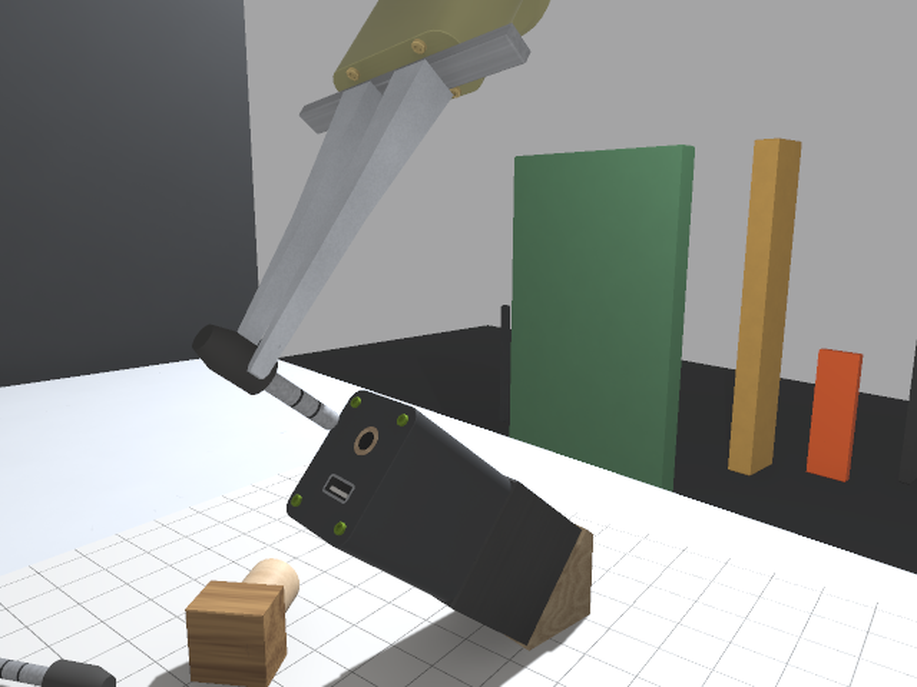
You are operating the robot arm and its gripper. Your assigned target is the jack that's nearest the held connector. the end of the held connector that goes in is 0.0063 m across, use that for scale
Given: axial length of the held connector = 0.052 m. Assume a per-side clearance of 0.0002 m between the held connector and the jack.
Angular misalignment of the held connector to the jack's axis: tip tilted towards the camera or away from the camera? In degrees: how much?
0°
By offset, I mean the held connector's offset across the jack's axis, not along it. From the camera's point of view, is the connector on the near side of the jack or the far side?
The far side.
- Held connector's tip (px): (333, 422)
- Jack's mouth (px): (366, 440)
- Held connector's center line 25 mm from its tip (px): (275, 384)
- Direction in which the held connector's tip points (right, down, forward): [0.58, 0.53, 0.62]
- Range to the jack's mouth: 23.2 cm
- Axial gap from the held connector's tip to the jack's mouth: 13.0 mm
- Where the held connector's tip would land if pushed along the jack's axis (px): (360, 440)
